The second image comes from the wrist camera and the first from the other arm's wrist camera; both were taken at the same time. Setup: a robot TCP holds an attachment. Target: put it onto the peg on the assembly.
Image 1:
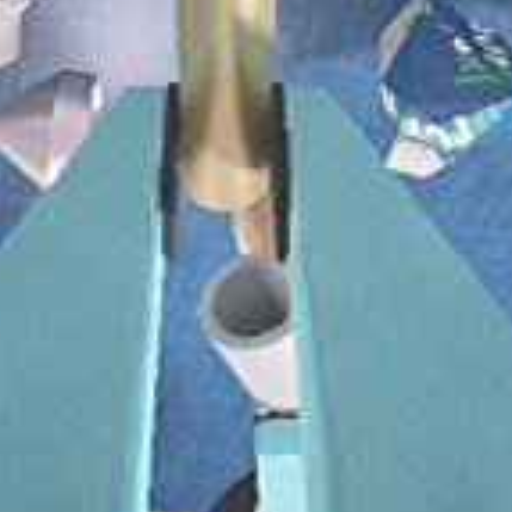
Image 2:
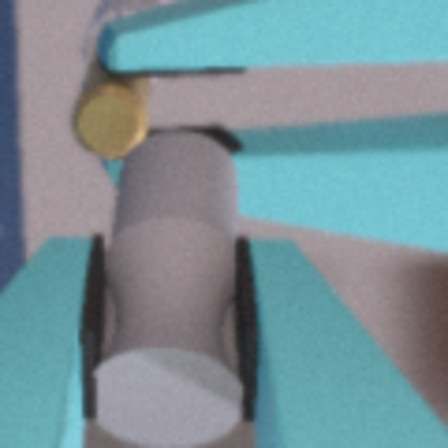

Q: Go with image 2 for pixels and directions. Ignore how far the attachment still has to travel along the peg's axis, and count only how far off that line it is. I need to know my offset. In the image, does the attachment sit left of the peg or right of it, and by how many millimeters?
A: Right of it, 12.6 mm
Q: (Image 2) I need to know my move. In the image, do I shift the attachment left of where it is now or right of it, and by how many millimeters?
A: Left of it, 12.6 mm
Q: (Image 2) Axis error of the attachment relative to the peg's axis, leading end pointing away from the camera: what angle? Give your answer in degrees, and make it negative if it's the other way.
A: -20
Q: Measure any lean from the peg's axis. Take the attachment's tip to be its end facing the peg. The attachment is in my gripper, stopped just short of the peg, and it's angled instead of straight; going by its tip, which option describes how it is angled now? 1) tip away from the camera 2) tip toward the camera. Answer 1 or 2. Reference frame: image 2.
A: 2
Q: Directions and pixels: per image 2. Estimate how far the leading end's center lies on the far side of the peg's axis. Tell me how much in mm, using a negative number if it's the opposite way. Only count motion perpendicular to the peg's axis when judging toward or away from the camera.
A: 3.5
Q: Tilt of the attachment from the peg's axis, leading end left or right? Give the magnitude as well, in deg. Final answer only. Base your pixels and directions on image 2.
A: 0°
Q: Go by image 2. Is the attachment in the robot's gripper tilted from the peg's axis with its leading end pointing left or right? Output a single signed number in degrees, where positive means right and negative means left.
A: 0
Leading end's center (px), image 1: (254, 298)
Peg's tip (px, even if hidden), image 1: (225, 183)
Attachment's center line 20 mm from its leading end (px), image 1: (291, 354)
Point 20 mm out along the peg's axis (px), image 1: (225, 258)
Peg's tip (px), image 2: (108, 124)
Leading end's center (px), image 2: (178, 176)
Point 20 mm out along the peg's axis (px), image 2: (101, 159)
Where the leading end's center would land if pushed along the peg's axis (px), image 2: (178, 150)
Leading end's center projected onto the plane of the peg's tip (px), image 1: (256, 244)
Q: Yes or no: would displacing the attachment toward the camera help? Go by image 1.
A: No
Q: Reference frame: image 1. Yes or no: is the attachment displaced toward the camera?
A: Yes
